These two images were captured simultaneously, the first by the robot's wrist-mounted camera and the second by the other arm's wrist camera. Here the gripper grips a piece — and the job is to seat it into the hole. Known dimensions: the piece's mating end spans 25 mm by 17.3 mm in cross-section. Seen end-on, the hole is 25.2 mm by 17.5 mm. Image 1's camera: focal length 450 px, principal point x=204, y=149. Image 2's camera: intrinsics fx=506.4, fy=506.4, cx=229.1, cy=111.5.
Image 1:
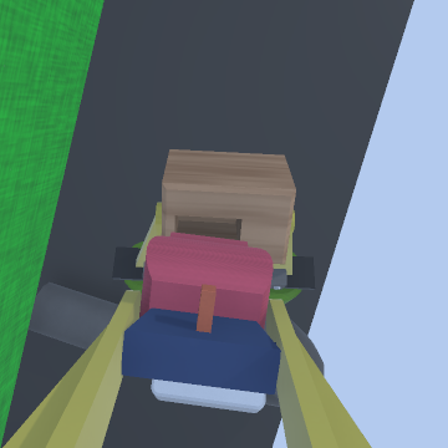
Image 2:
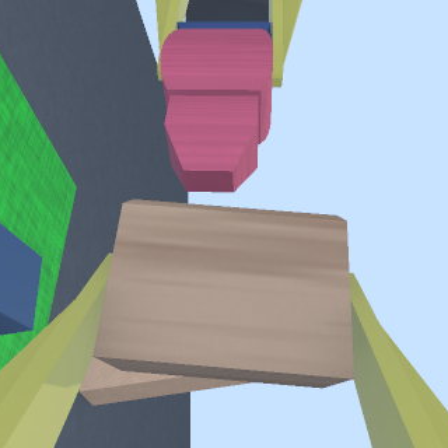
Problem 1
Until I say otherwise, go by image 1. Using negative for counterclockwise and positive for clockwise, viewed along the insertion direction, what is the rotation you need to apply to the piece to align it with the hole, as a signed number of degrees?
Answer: -4.0°
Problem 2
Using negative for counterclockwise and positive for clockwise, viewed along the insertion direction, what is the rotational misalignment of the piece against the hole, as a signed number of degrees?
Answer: +4.0°
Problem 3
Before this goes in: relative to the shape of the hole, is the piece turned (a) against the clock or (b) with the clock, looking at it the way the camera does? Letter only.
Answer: b
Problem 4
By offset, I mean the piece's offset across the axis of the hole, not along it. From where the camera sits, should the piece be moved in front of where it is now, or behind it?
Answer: behind
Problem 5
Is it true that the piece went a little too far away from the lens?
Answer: No
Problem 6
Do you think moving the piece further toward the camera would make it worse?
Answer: Yes
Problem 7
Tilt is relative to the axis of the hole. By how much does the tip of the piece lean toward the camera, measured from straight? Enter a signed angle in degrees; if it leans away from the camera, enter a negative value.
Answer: -15.4°
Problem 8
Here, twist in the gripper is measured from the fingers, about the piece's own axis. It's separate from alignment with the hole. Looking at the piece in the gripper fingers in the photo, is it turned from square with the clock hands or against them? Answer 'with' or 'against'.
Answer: with
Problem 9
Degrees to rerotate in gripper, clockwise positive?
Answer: -4.0°
